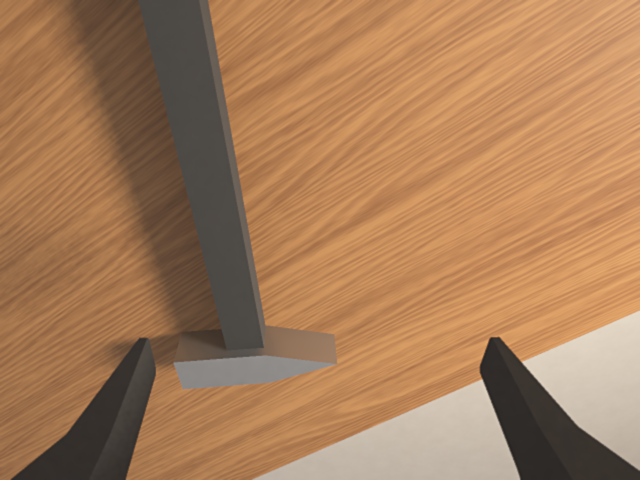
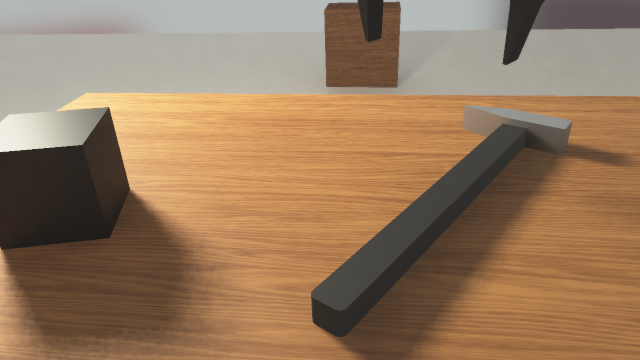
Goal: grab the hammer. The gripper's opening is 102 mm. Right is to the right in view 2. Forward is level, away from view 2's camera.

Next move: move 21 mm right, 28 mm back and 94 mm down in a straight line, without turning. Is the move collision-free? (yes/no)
no
